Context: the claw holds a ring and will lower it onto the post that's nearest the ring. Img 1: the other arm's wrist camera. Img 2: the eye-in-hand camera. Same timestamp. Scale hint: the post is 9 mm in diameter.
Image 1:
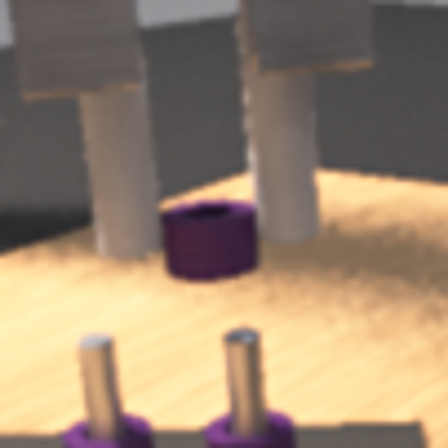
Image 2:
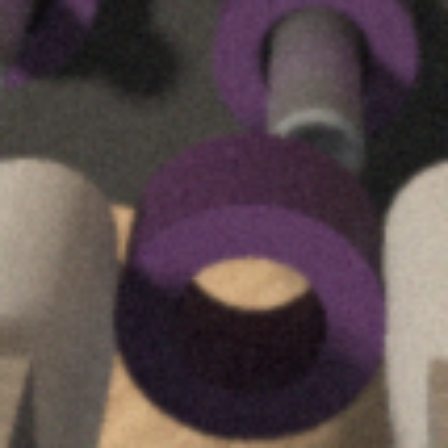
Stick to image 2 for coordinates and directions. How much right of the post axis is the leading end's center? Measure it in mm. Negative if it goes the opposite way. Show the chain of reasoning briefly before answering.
Leading end at x=254, y=245, post at x=315, y=158
Gap along the axis ≈ 15.8 mm
Pushed straight on, it lands at x=259, y=163
Its miss has a component of 55.4 px left
Scale that way ≈ 10.96 px/mm
Offset = 55.4 / 10.96 = 5.1 mm
Answer: -5.1
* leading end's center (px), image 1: x=213, y=268
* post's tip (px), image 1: x=241, y=332
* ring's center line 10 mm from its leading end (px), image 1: x=209, y=224
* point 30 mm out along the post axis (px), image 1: x=230, y=203
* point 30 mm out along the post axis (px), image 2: x=316, y=328
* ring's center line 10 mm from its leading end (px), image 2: x=251, y=306
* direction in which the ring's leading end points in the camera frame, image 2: [0.00, -0.38, 0.92]
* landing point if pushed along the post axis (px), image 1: x=219, y=335
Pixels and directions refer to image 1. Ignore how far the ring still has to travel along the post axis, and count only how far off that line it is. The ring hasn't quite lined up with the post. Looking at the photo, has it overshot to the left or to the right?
It has overshot to the left.
